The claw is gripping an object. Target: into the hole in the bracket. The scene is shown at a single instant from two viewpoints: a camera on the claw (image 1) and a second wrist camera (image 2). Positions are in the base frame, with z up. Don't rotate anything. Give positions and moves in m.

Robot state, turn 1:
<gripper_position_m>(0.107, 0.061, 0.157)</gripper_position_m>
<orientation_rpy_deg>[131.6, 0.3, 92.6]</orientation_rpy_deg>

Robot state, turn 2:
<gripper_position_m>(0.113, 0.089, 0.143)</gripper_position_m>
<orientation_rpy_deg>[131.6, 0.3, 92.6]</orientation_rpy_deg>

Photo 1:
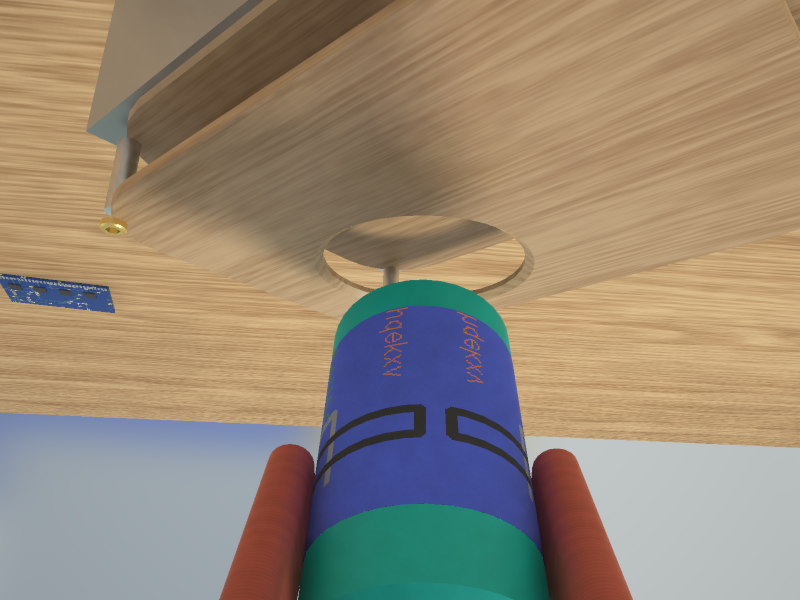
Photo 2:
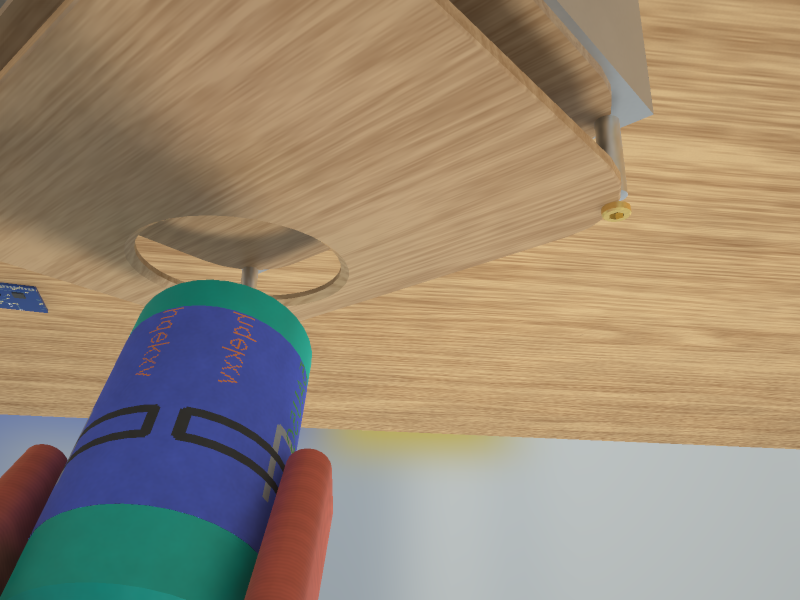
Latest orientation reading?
[131.6, 0.3, 92.6]

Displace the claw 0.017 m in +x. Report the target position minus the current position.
(0.017, 0.000, 0.000)

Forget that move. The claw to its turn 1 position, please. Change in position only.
(-0.006, -0.028, 0.014)
